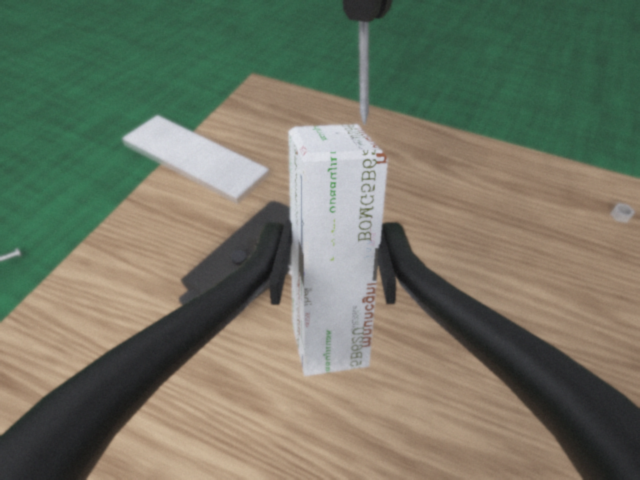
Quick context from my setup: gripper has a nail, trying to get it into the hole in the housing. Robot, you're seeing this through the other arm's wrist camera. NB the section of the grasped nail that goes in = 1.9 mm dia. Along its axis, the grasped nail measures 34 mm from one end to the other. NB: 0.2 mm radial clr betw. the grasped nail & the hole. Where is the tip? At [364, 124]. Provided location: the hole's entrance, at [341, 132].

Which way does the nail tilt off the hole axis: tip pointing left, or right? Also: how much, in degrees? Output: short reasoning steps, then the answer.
Tip at [364, 124]
10 mm back along its center line: [364, 79]
If it were straight, that would be at [367, 79]
The difference has a component of 3.2 px left
At about 4.66 px/mm, that's 3.2 / 4.66 = 0.7 mm
Its tail end leans asin(0.7 / 10) = 4° that way, so its tip points right
Answer: Right, 4 degrees
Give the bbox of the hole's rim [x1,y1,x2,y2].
[335, 131, 346, 134]
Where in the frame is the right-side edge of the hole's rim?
[346, 133]
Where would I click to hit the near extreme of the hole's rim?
[340, 134]
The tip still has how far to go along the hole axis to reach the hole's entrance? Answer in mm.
1.5 mm
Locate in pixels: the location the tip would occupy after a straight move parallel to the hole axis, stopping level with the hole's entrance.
[364, 131]
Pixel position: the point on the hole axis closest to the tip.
[341, 126]
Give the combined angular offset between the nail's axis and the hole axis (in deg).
4 degrees
